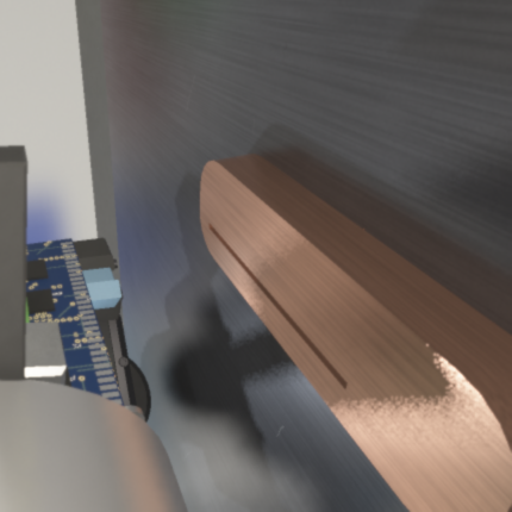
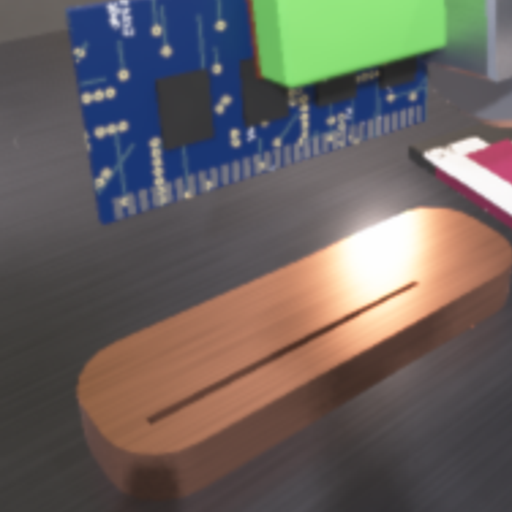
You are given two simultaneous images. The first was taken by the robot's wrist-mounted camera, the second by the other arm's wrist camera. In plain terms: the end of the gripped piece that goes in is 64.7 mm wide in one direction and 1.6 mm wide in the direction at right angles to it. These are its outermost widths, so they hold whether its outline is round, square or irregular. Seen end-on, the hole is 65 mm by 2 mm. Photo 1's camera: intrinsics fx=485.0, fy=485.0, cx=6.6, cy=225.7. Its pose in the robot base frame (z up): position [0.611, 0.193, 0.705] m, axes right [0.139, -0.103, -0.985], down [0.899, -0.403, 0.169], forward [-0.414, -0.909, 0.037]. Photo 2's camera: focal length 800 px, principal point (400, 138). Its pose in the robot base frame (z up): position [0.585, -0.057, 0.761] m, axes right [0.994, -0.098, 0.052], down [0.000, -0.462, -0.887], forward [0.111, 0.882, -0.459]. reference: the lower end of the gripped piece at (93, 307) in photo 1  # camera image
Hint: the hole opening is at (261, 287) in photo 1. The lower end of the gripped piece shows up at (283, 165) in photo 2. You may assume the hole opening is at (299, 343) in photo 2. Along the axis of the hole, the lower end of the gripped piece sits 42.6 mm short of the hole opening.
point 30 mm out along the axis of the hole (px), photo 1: (144, 306)
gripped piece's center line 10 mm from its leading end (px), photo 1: (55, 312)
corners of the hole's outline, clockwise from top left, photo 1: (210, 223), (344, 379), (342, 387), (209, 228)
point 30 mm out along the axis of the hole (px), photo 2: (298, 219)
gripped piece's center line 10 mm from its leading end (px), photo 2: (281, 112)
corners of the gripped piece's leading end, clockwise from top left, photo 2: (106, 219), (416, 120), (421, 122), (110, 223)
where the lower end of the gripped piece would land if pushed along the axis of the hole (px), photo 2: (287, 350)
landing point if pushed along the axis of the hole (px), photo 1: (255, 280)

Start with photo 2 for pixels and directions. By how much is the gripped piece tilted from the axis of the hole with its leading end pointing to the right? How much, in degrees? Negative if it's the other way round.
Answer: 1.4

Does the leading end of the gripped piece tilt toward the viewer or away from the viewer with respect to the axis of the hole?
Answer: toward

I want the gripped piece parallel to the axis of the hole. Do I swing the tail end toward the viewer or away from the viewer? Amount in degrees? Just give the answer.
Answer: 2.1° toward

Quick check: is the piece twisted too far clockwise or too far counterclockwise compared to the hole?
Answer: clockwise

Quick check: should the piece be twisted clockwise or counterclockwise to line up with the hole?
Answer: counterclockwise

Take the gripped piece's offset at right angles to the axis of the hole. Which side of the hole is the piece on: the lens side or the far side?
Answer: the lens side
